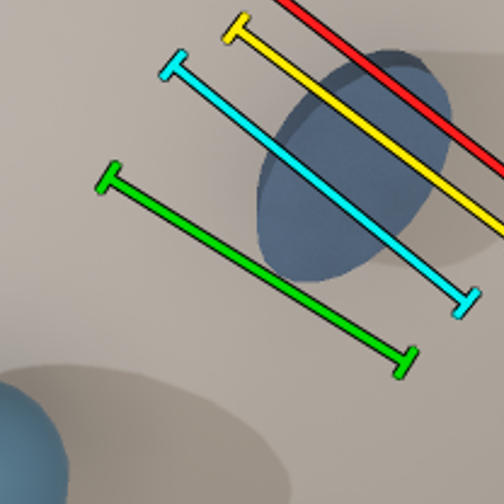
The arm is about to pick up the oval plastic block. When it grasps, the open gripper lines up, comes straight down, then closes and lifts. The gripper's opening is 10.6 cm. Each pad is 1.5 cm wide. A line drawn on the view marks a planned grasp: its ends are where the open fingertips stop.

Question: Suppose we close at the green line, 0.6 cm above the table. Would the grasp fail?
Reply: Yes.
